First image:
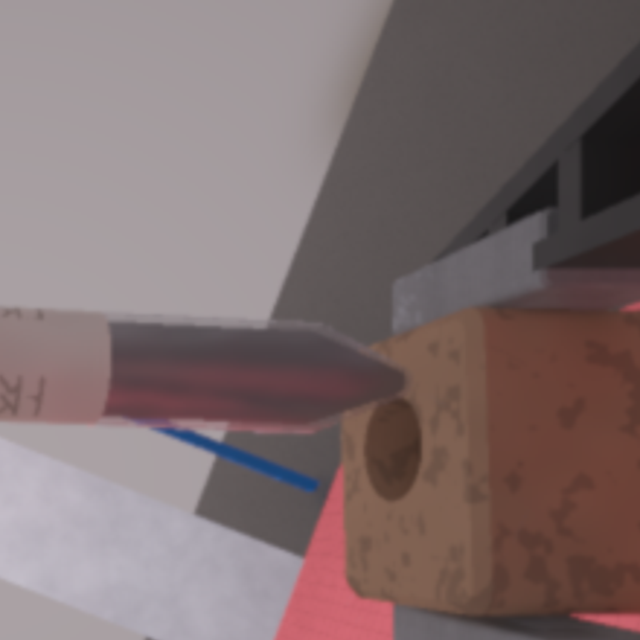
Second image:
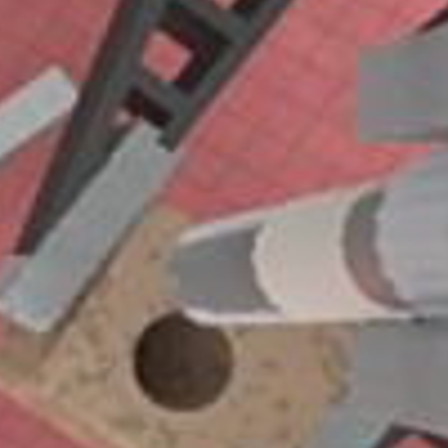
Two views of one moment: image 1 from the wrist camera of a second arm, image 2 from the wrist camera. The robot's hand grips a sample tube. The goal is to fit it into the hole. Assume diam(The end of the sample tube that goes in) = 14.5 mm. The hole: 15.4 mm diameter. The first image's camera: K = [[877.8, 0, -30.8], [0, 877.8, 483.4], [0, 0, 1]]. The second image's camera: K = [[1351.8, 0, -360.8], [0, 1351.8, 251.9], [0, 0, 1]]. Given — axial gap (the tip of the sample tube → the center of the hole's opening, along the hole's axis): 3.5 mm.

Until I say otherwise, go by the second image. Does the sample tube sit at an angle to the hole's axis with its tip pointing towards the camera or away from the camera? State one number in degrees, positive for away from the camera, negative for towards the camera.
0.0
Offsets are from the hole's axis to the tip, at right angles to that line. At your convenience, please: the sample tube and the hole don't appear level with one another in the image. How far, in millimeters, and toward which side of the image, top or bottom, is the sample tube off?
Toward the top, 12.4 mm
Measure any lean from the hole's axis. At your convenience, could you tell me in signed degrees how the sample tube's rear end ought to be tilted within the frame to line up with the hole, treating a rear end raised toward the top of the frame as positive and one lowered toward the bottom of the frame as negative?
-2.7°
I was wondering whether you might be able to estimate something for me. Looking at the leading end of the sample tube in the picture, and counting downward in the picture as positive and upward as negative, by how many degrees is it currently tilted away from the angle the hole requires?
+2.7°
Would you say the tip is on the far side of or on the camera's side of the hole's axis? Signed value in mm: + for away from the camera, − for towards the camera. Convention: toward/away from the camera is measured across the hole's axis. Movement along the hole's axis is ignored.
-1.9
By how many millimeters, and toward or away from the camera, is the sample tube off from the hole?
1.9 mm toward the camera.
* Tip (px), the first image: [404, 382]
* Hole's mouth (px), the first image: [391, 448]
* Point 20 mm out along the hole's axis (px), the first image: [256, 447]
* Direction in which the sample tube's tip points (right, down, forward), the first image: [0.99, 0.03, 0.11]
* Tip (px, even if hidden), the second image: [183, 278]
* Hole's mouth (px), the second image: [183, 361]
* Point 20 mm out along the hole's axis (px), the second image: [237, 369]
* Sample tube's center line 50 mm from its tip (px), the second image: [349, 254]
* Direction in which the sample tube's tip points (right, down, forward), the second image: [0.03, 0.07, 1.00]
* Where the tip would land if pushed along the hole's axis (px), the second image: [174, 279]
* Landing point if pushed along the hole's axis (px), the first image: [429, 382]
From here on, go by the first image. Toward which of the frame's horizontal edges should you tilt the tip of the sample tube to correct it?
Toward the top edge
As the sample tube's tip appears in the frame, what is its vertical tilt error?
Tip tilted down
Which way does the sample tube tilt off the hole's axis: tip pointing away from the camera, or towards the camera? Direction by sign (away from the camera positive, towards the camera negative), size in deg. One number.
2.1
